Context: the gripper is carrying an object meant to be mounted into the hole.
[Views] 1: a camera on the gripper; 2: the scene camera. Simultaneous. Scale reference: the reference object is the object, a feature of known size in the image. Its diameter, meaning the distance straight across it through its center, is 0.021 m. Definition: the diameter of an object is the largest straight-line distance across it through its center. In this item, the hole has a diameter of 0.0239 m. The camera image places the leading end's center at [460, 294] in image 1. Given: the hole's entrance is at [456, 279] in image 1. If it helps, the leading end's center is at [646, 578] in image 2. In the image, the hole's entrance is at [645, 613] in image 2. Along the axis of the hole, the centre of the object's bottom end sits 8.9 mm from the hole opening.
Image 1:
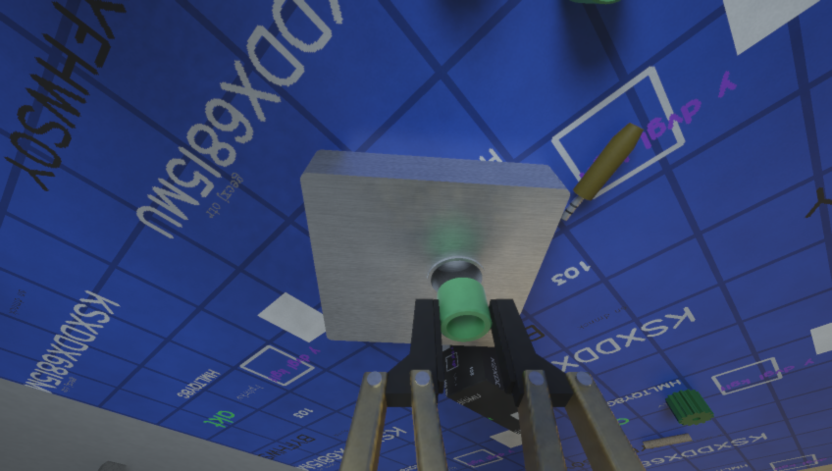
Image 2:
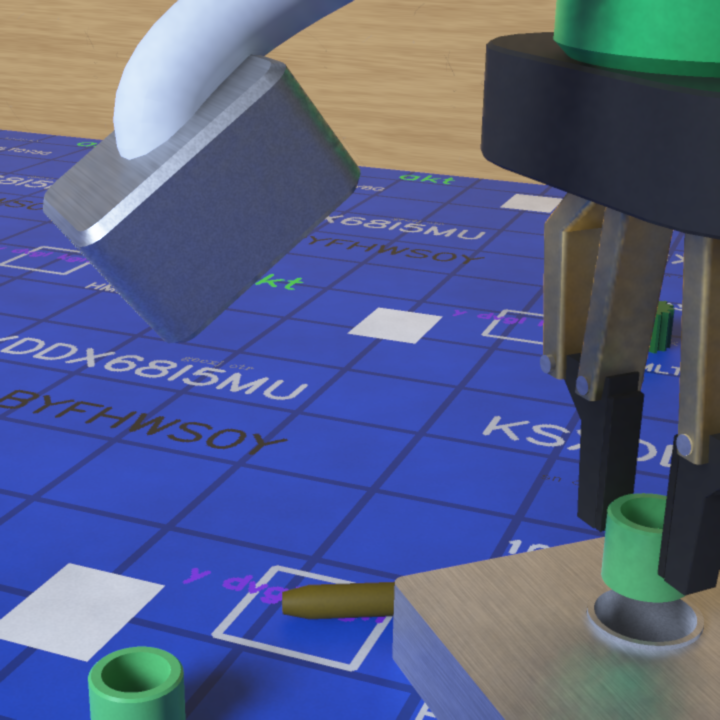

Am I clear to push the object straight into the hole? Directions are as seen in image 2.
Yes. It's lined up and straight, so guide it straight in.
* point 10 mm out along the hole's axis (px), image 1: [458, 296]
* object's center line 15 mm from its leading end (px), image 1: [464, 322]
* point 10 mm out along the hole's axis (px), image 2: [649, 576]
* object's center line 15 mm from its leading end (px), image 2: [653, 521]
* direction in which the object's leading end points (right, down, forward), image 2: [-0.02, 0.93, 0.36]
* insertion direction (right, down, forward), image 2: [-0.02, 0.93, 0.36]
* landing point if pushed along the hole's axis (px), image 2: [642, 611]
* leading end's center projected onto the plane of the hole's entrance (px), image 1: [458, 280]

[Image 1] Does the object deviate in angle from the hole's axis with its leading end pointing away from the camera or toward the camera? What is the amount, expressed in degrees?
0 deg
